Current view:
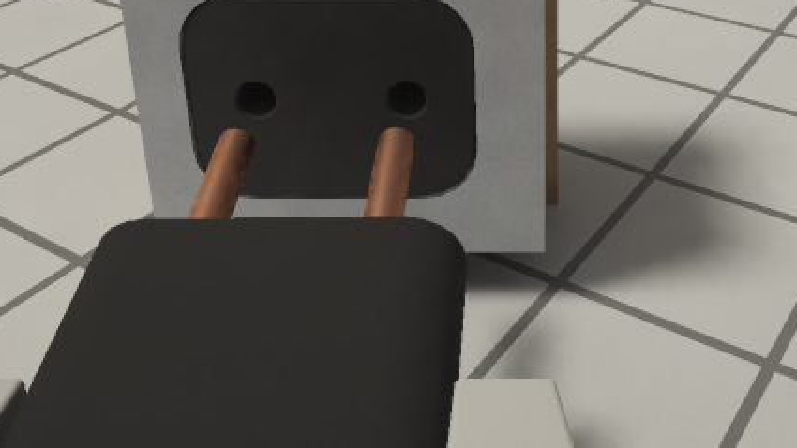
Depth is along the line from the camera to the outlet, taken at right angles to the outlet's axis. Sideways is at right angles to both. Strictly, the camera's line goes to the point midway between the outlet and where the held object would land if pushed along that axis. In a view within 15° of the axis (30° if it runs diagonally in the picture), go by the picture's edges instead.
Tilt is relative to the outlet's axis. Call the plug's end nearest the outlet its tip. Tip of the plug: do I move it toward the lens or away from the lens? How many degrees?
Away from the lens, 8.9°

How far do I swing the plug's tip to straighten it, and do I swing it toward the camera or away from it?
8.9°, away from the camera

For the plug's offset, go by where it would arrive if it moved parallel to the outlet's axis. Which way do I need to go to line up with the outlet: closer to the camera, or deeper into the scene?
Closer to the camera.

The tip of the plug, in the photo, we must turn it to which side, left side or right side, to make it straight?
right
